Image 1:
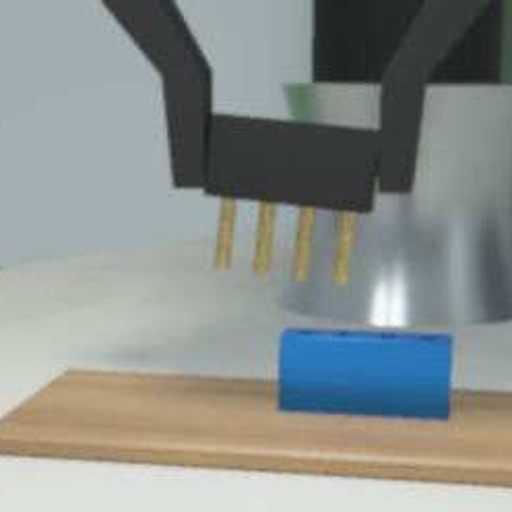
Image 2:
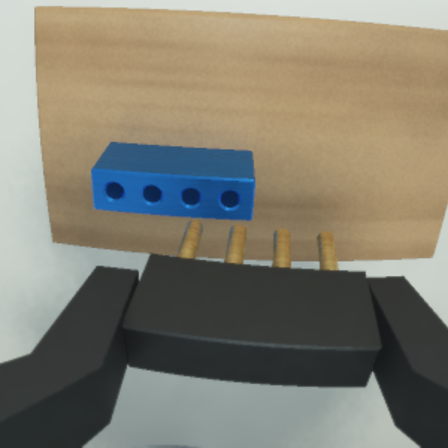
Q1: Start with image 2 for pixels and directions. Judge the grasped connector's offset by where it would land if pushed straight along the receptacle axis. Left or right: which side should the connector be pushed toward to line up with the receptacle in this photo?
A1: left
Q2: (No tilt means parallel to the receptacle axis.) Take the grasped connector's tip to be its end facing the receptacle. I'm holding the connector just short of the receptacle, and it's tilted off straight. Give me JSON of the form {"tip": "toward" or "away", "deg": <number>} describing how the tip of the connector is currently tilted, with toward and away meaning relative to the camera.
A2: {"tip": "toward", "deg": 3}
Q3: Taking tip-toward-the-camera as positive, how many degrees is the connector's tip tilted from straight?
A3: 3 degrees
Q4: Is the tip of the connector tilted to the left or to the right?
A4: The tip is tilted to the right.
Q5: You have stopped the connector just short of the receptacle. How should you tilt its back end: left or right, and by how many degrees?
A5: Right, 5°
